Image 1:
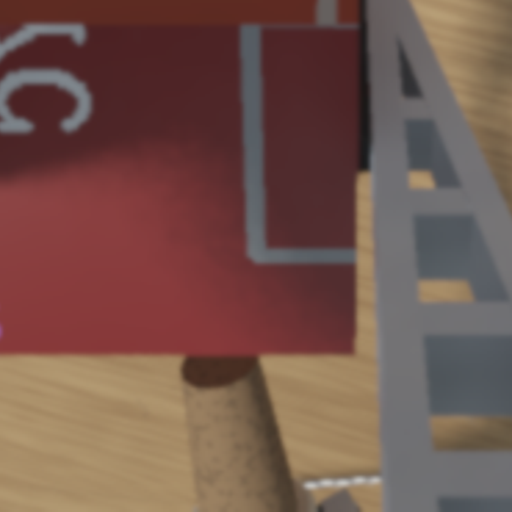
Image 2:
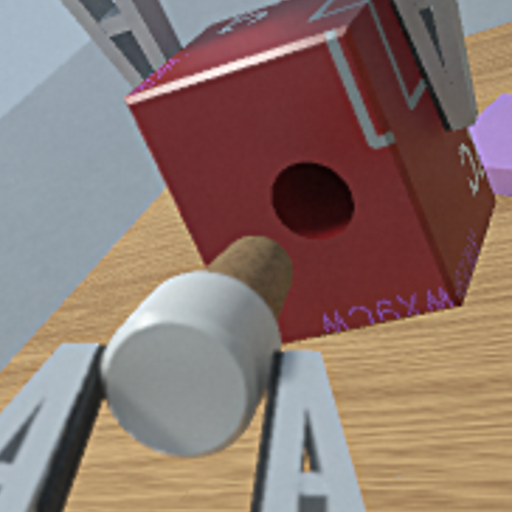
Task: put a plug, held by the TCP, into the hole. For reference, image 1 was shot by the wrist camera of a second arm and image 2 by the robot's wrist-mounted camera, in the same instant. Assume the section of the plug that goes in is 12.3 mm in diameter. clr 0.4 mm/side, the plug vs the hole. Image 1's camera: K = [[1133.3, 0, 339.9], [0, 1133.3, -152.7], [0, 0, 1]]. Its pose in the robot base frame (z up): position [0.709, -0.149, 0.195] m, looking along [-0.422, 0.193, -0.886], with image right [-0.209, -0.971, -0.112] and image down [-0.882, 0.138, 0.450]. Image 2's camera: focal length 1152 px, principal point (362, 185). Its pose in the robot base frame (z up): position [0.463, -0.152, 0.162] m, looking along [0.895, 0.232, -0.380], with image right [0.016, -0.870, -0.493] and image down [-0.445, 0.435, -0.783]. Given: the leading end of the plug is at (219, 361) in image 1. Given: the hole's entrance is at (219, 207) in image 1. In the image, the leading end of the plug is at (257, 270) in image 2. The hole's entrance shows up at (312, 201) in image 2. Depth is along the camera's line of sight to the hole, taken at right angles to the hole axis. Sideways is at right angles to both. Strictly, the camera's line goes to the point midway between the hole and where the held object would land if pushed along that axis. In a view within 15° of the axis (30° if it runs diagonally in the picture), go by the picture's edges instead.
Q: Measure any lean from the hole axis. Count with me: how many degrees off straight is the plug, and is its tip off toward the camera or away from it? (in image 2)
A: 11 degrees, away from the camera.
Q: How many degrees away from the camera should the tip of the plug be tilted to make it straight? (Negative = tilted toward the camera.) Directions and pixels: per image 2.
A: -11°
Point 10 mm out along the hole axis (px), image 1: (222, 276)
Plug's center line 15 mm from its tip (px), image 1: (239, 463)
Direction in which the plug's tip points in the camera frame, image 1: [-0.15, -0.96, -0.22]
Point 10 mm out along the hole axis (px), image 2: (292, 231)
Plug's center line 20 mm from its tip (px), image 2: (217, 328)
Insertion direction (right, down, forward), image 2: [0.25, -0.43, 0.87]
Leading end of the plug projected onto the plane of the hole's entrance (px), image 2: (305, 197)
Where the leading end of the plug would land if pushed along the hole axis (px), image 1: (212, 212)
